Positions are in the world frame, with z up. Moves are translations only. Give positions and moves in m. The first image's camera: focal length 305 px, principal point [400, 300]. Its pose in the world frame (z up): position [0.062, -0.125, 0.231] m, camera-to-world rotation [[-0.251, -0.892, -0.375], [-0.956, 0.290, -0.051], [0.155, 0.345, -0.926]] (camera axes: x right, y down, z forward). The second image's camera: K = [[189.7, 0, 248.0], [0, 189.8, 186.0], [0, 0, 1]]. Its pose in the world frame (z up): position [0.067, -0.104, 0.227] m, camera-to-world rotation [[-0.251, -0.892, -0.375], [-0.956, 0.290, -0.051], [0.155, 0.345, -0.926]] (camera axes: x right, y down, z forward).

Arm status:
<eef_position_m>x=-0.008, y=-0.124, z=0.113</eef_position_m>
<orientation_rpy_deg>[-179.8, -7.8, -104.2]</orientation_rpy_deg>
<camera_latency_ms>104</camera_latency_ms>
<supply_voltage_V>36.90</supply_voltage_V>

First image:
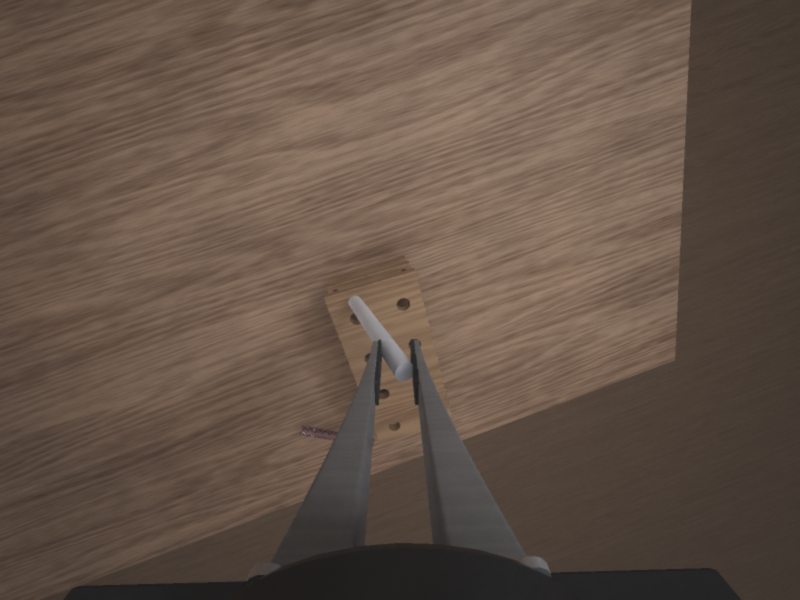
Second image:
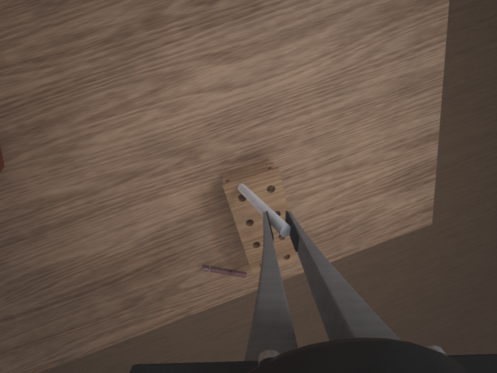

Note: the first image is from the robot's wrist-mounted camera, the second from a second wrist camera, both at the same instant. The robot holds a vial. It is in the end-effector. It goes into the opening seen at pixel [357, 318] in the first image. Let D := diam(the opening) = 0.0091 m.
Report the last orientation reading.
[-179.8, -7.8, -104.2]

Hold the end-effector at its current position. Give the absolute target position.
x=-0.008, y=-0.124, z=0.113
